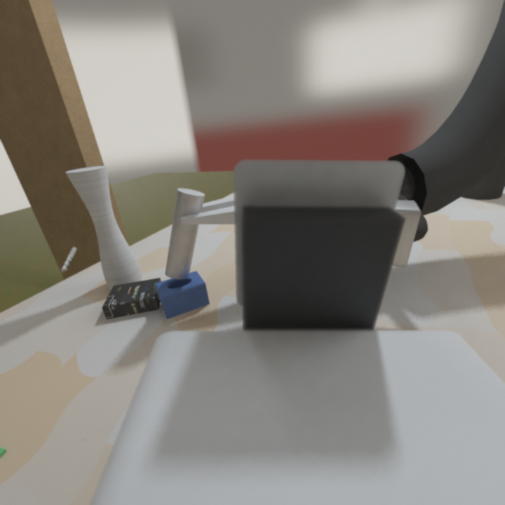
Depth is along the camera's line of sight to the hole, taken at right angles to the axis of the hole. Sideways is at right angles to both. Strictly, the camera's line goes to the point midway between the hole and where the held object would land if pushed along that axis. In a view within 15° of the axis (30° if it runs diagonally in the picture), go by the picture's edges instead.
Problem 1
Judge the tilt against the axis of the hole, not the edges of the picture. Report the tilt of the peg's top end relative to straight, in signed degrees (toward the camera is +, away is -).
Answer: +9°

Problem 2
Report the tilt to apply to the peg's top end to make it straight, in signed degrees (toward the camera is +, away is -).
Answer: -9°

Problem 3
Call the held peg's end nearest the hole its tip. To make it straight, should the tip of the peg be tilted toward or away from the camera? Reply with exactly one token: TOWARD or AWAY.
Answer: TOWARD

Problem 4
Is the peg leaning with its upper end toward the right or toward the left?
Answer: Its upper end is leaning toward the right.

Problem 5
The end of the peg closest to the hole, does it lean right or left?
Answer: It leans left.

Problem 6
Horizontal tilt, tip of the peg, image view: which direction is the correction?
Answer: Right

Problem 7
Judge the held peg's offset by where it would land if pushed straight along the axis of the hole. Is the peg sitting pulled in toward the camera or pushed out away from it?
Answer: Pushed out away from the camera, 7.0 mm.

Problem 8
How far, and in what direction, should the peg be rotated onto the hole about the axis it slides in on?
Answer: 16 degrees counterclockwise

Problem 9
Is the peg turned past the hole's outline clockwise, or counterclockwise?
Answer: clockwise

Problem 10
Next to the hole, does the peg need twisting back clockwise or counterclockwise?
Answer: counterclockwise
